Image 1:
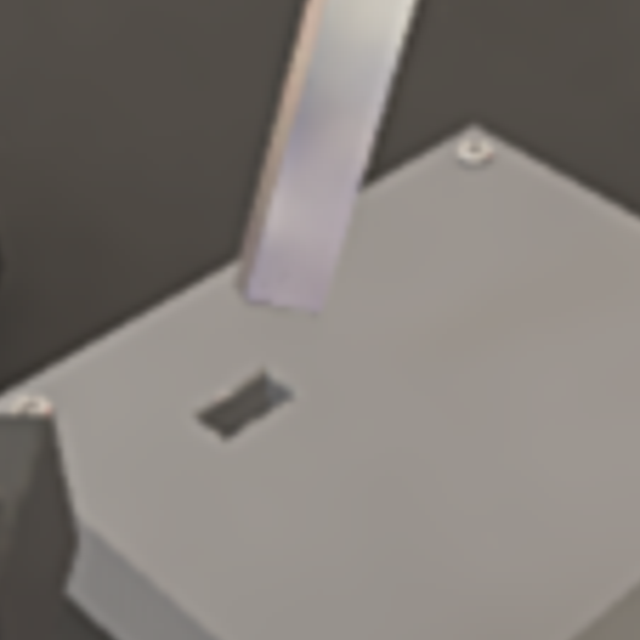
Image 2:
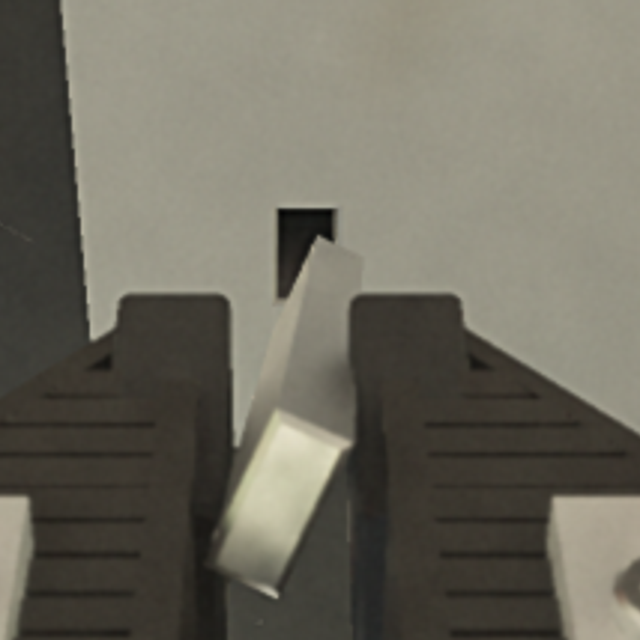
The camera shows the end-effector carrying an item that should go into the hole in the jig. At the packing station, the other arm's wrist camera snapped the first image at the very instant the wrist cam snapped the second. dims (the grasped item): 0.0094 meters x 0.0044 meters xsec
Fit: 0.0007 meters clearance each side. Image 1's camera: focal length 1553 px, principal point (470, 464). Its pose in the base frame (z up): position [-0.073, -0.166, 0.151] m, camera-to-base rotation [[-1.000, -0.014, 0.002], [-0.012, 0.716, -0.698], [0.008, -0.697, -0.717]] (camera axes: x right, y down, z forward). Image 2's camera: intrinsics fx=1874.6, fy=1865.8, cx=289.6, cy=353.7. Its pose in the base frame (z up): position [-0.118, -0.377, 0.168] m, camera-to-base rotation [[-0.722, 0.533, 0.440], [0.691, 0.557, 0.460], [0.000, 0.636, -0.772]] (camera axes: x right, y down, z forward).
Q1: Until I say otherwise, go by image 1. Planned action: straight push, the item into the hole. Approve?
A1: No. Swing the item's rear end 21° left and 20° closer to the camera, pivoting on its tip. Roll it 24° counterclockwise, as seen from its rear end. Move the item 4.9 mm left and 2.4 mm closer to the camera. Then slide it straight in.
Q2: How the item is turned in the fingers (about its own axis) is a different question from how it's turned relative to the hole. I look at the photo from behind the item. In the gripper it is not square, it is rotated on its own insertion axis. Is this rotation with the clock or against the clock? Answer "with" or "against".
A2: with
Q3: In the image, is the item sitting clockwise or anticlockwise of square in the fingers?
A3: clockwise
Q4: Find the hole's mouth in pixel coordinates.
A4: (245, 403)
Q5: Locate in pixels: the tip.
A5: (276, 302)
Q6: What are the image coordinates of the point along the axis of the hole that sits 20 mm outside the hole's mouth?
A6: (227, 269)
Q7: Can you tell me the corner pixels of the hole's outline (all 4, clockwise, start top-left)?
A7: (194, 413), (264, 369), (296, 393), (225, 438)
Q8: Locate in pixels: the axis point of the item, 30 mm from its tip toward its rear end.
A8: (349, 44)
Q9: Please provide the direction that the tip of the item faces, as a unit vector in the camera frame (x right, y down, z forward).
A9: [-0.30, 0.88, 0.37]
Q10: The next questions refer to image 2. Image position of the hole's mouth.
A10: (306, 256)
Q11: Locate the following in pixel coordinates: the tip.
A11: (318, 293)
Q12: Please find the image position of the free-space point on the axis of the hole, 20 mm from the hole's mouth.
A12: (308, 393)
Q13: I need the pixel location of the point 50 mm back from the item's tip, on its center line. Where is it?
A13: (293, 425)
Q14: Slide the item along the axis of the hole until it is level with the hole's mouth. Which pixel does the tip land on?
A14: (316, 210)
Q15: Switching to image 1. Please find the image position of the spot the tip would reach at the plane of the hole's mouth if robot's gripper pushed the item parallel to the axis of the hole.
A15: (285, 384)
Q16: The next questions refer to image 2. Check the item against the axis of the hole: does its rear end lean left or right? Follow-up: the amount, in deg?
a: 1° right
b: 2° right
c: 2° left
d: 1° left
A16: c
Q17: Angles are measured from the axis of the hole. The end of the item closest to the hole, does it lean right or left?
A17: It leans right.
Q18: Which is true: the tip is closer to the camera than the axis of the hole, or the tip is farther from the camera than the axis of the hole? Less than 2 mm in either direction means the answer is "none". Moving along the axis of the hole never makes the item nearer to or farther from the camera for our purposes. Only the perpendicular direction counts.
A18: Closer
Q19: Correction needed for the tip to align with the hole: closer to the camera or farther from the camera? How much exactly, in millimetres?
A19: Farther, 5.4 mm
